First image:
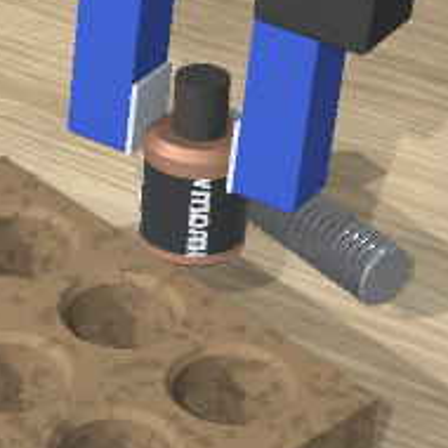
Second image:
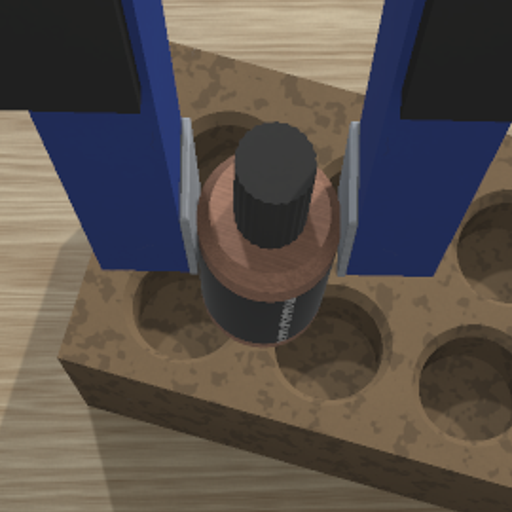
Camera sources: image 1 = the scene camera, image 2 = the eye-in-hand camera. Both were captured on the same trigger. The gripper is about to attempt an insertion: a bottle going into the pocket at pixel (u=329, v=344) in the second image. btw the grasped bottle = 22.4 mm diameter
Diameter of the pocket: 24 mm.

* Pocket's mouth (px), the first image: (121, 309)
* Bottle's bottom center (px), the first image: (190, 245)
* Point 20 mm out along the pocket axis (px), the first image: (126, 233)
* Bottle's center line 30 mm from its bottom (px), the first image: (200, 116)
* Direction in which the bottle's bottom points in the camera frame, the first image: [-0.04, 0.84, 0.54]
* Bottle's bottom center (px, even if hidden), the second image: (261, 292)
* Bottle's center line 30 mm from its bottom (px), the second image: (271, 201)
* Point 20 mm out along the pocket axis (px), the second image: (339, 296)
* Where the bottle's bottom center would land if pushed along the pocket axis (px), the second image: (261, 346)
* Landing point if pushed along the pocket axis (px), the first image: (184, 331)
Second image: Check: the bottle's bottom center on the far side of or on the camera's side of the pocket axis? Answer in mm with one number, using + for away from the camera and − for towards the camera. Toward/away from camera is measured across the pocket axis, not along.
-2.2
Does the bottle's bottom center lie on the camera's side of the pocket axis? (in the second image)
Yes
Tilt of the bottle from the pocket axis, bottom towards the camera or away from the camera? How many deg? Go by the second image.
Away, 5 degrees
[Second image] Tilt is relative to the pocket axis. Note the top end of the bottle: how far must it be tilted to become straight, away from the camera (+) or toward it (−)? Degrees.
5°
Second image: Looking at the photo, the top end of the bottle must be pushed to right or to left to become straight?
left
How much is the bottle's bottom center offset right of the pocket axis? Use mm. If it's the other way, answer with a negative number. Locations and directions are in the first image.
+13.6
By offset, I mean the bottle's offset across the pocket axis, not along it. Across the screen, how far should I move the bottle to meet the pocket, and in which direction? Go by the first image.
13.6 mm to the left
